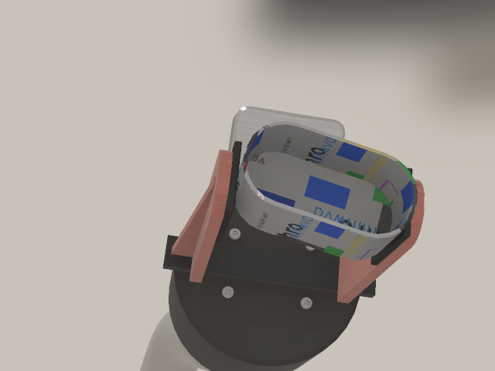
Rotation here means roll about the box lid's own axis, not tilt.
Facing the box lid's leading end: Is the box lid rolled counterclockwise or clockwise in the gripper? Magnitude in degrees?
Clockwise, 11.0 deg

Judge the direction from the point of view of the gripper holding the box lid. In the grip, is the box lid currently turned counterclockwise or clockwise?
Counterclockwise

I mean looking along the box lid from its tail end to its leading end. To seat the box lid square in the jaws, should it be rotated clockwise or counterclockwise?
Clockwise

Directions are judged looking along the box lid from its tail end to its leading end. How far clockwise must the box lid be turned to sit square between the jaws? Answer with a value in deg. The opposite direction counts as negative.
+11.0
